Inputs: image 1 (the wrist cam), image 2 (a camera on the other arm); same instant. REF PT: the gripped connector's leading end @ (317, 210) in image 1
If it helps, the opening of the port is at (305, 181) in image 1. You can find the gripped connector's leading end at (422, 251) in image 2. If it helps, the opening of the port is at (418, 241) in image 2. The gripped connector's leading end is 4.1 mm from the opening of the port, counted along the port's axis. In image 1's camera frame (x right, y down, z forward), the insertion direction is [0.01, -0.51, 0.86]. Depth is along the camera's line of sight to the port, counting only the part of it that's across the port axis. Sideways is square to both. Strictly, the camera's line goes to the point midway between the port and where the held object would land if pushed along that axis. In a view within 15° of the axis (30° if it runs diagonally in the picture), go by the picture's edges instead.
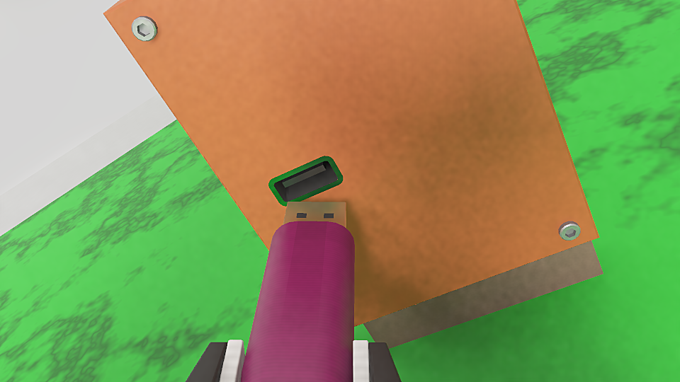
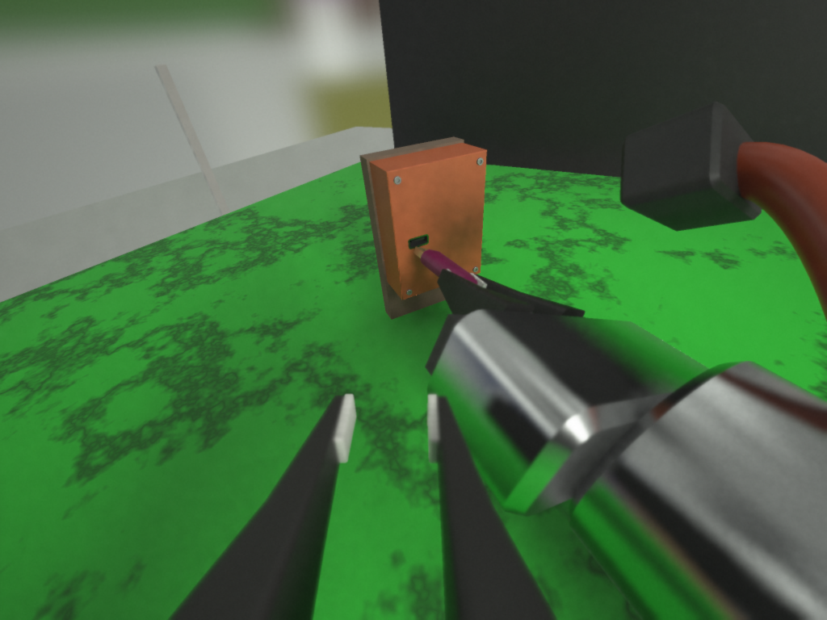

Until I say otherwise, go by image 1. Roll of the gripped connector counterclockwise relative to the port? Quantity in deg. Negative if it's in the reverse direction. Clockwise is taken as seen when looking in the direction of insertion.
-26
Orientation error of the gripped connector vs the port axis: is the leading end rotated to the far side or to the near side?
Far side
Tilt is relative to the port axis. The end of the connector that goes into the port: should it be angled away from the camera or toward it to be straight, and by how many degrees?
Toward the camera, 3°
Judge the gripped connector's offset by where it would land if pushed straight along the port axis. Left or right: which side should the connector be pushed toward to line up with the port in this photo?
left
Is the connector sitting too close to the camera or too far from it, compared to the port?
Too far
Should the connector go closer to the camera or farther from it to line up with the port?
Closer
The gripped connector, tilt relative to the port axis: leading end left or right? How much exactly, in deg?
Right, 1°
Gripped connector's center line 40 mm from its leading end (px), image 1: (300, 349)
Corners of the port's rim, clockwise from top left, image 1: (272, 183), (327, 159), (339, 179), (285, 202)
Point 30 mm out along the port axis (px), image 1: (295, 274)
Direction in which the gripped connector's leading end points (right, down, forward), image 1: [0.03, -0.47, 0.88]
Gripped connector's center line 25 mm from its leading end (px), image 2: (441, 265)
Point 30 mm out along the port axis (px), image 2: (441, 261)
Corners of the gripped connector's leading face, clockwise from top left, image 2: (415, 246), (430, 249), (428, 255), (413, 252)
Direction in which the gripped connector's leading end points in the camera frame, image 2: [-0.44, -0.48, 0.76]
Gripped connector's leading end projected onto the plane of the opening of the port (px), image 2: (419, 248)
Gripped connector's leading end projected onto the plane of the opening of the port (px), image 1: (317, 200)
